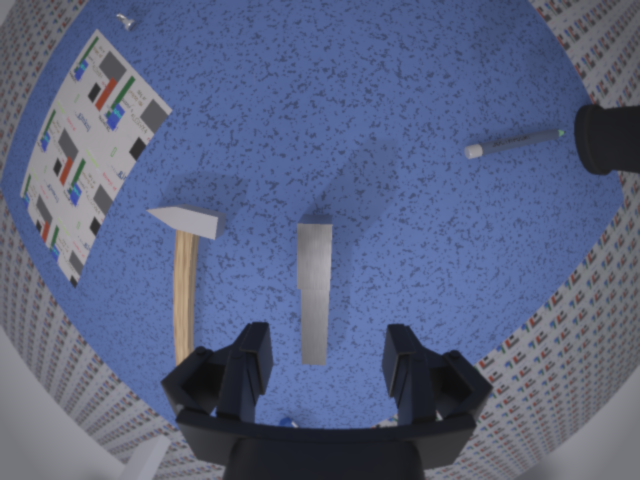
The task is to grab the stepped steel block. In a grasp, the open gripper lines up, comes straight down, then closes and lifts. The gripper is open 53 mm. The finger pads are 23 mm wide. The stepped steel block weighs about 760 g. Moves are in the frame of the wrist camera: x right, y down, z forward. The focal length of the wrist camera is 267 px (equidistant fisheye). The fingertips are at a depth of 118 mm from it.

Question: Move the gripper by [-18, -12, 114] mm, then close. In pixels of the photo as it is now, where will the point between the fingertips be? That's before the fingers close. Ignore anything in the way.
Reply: [303, 282]

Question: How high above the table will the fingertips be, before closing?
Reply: 15 mm

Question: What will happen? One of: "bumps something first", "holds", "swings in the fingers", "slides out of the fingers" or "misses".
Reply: holds
